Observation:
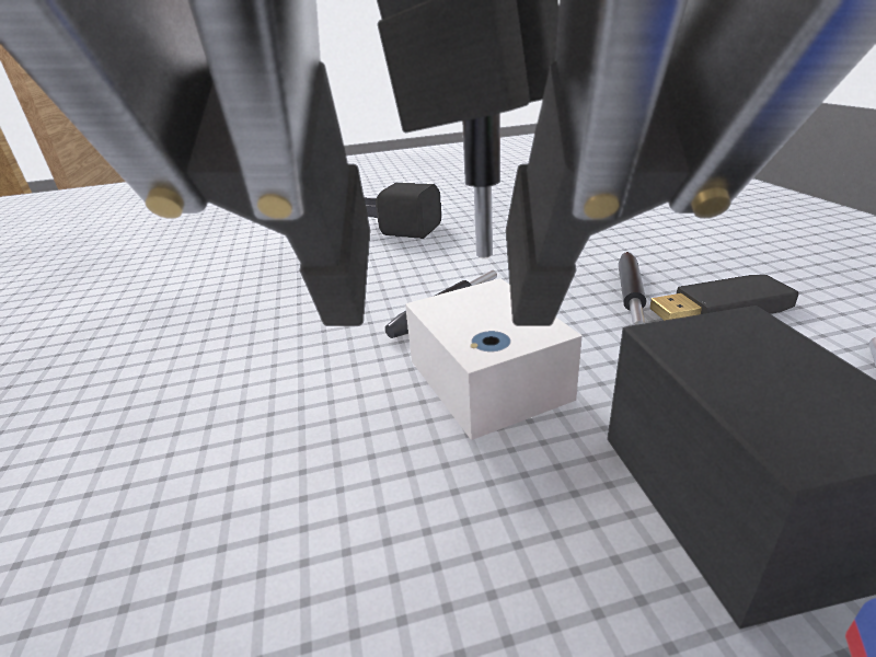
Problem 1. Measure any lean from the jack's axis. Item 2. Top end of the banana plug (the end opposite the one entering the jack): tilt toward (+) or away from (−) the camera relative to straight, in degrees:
2°
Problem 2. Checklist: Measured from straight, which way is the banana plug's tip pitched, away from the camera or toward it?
The tip is pitched 2° away from the camera.
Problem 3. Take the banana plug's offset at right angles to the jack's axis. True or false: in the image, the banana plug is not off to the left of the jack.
False
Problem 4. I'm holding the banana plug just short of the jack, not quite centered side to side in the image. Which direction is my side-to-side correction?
Rightward.
